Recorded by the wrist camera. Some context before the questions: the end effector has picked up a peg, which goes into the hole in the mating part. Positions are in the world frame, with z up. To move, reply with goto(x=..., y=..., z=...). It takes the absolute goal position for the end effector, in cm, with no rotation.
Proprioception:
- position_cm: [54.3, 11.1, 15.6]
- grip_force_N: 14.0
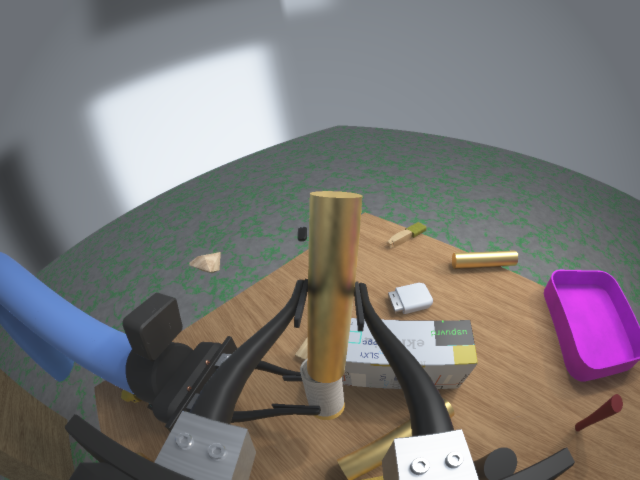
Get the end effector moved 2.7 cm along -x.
goto(x=51.6, y=11.1, z=15.6)
